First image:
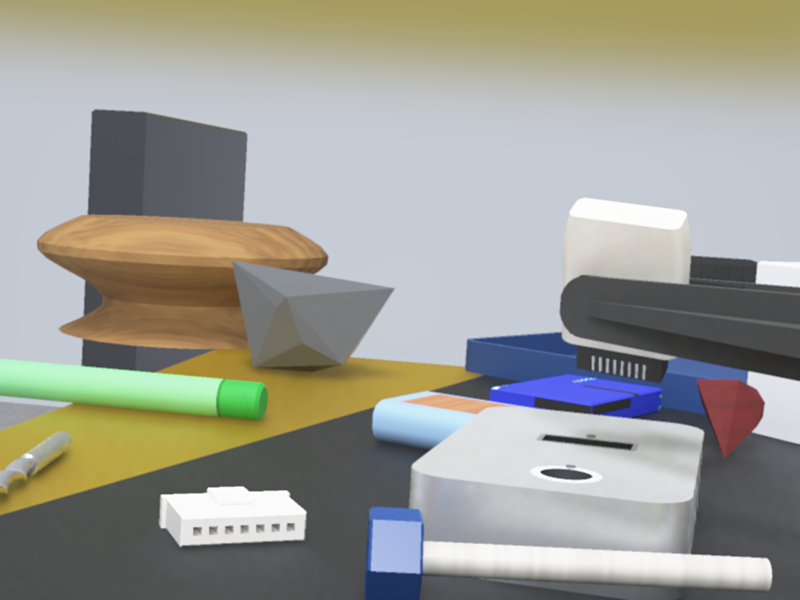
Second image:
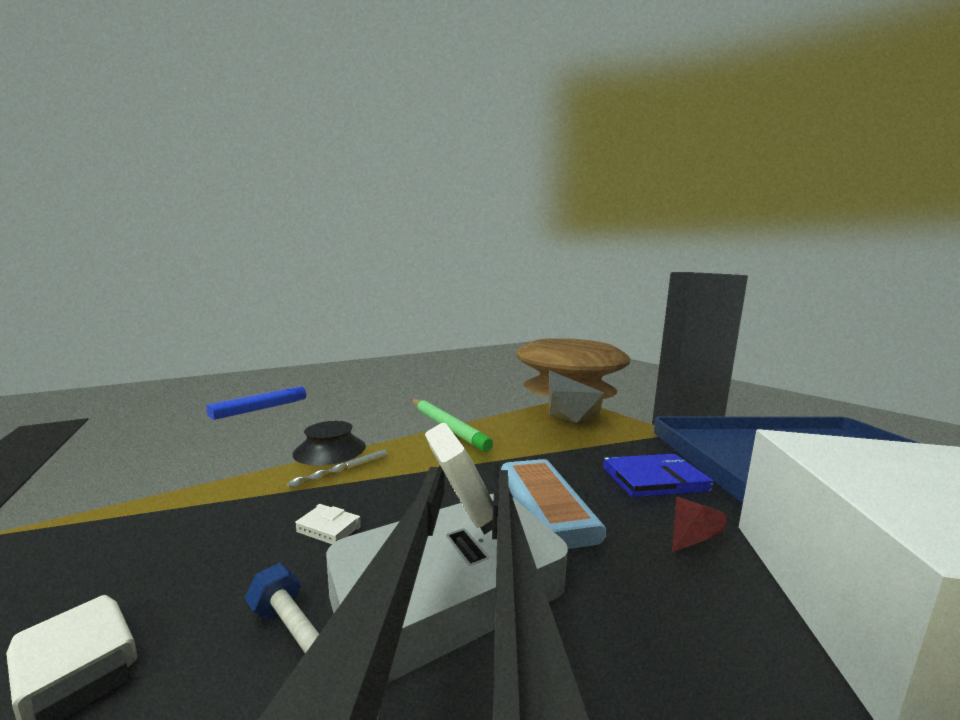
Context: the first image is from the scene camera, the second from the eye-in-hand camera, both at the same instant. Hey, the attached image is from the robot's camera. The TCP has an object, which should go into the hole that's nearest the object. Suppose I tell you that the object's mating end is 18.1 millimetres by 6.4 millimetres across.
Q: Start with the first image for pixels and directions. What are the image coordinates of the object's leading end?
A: (622, 368)
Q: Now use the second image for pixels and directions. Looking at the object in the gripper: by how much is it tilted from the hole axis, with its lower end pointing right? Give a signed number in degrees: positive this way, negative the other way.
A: 22
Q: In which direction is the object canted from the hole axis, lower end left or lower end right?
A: Right
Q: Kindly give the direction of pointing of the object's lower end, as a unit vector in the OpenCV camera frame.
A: [0.36, 0.84, 0.41]
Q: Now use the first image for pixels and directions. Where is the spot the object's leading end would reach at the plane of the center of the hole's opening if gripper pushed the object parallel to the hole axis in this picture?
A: (616, 442)
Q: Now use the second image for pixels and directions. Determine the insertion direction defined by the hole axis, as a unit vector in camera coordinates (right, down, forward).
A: [-0.02, 0.98, 0.21]
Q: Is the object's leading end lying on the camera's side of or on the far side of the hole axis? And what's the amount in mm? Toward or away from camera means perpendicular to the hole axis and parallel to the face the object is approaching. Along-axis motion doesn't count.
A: 3.3 mm to the camera's side
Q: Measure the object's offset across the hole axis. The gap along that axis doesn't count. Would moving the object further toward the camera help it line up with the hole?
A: No
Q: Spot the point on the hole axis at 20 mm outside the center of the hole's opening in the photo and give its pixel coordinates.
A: (467, 499)
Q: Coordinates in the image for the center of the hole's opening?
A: (466, 545)
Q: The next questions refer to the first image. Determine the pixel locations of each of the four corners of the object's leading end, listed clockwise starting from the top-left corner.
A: (584, 353), (668, 368), (660, 384), (576, 369)
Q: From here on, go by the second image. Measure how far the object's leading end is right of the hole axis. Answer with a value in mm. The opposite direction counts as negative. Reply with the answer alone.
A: 5.7
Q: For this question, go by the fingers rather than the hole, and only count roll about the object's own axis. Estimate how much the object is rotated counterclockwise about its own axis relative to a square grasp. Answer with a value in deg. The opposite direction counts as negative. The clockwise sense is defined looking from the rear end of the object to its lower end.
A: 28
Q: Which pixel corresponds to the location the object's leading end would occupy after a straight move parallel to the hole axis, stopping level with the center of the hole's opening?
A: (481, 551)
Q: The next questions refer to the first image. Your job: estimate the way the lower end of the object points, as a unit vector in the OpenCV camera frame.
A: [0.06, 0.86, 0.50]
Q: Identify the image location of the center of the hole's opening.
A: (587, 442)
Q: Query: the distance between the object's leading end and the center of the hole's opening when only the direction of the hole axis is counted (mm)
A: 15.9
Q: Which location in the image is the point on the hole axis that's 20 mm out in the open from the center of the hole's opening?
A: (594, 348)
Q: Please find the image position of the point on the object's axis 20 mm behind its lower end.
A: (625, 286)
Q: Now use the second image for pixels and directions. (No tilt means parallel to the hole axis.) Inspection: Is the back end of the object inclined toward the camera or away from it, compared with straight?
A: The back end is inclined 14° toward the camera.
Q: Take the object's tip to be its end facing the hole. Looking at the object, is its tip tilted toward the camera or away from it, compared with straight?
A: away
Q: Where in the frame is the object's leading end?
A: (482, 514)
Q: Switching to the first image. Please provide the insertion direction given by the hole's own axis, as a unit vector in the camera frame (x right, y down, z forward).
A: [-0.06, 0.99, 0.09]
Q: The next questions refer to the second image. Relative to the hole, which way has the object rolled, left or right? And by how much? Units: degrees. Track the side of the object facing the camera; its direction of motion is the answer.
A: 8° left
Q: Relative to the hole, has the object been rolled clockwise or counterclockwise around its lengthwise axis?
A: Clockwise
